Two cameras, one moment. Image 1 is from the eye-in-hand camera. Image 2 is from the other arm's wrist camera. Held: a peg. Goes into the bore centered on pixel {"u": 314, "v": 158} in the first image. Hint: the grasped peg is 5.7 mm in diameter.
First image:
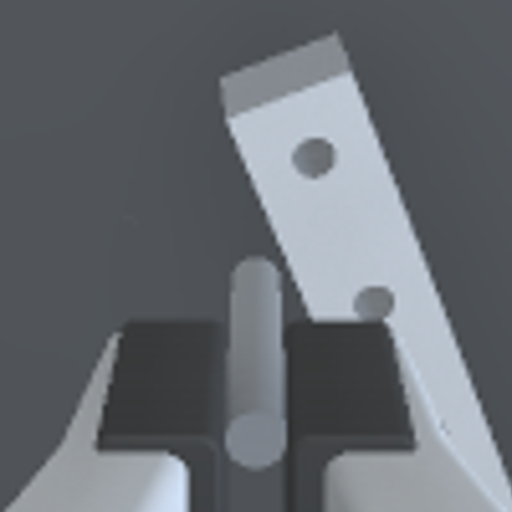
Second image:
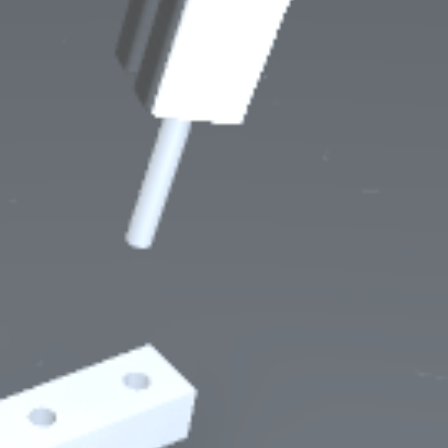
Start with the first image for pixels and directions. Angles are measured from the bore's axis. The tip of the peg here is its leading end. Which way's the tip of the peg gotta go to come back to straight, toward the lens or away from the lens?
Toward
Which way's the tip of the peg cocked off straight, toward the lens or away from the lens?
Away
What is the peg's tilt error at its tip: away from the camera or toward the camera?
The tip is off by 11° away from the camera.
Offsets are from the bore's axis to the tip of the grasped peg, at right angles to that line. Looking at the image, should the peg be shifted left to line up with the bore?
No
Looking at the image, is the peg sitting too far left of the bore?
Yes
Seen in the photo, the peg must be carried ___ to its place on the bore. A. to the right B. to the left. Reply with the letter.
A
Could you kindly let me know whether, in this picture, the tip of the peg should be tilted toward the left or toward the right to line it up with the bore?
The tip should be tilted toward the left.
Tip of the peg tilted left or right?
Right
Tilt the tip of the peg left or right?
Left
